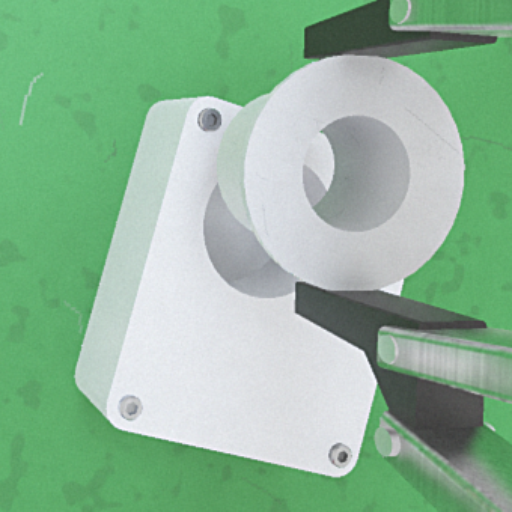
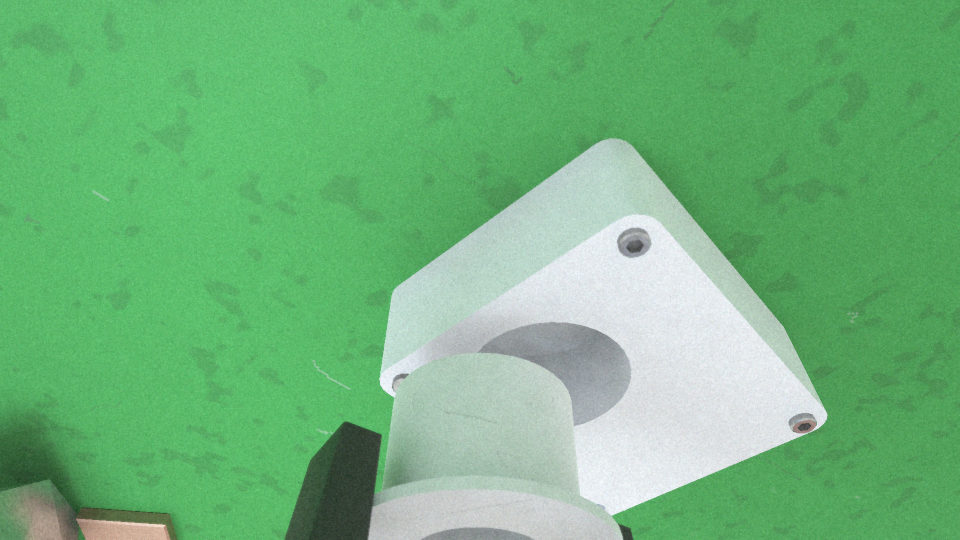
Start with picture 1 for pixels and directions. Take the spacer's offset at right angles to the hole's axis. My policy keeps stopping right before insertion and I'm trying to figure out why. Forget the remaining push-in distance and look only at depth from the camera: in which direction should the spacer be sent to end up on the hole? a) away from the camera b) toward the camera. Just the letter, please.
a
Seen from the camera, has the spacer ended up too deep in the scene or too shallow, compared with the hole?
Too shallow
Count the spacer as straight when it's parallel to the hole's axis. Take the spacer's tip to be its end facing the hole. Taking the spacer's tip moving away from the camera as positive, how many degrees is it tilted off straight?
4°
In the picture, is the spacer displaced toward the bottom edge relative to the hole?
No
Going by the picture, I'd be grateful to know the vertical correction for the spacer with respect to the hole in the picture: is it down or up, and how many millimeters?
Down, 14 mm
